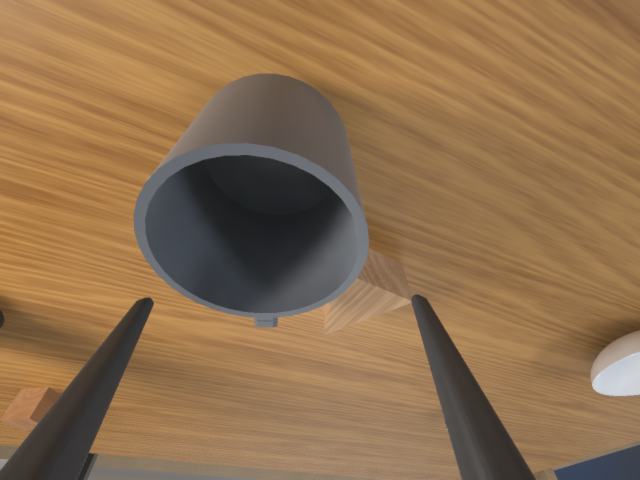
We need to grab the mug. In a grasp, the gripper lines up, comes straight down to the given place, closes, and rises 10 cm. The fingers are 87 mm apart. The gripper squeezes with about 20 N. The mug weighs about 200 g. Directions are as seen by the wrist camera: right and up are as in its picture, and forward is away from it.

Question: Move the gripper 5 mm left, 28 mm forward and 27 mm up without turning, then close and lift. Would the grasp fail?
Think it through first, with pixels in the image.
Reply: Open fingertips: [176, 224] and [380, 223]
Their height above the table: 52 mm
Way in: a finger hits the mug at [155, 266].
Answer: Yes.

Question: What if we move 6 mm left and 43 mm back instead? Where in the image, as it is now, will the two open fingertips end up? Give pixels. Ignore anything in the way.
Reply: [4, 344] and [446, 338]

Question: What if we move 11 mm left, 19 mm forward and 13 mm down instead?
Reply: [151, 323] and [370, 321]

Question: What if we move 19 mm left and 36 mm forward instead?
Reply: [154, 285] and [347, 283]
